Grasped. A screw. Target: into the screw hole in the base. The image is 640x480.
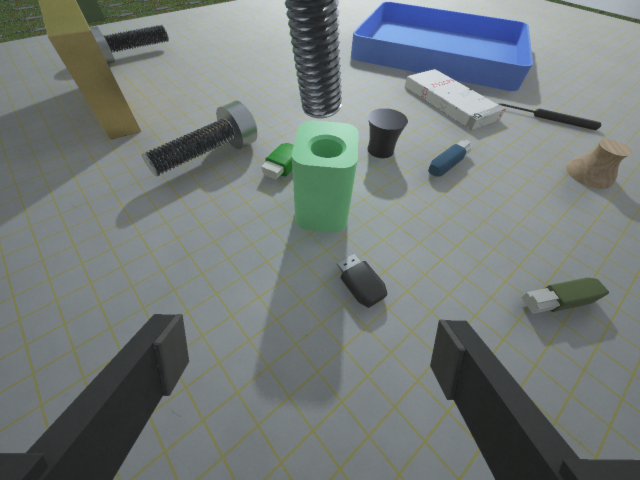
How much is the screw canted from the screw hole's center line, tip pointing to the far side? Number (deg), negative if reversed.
8
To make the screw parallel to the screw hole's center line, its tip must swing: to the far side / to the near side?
near side
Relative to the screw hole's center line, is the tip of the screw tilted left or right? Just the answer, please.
right
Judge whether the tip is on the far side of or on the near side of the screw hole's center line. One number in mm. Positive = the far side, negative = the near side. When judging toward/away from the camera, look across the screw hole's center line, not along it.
-19
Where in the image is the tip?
(322, 106)
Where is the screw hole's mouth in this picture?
(326, 145)
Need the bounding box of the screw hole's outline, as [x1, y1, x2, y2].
[310, 136, 343, 155]
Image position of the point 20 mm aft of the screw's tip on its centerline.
(318, 64)
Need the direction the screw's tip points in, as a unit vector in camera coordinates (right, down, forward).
[0.09, 0.50, 0.86]
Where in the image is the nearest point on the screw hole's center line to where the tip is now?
(330, 88)
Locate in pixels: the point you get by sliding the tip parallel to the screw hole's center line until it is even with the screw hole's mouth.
(319, 164)
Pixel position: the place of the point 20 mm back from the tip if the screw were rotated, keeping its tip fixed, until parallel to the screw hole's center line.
(323, 61)
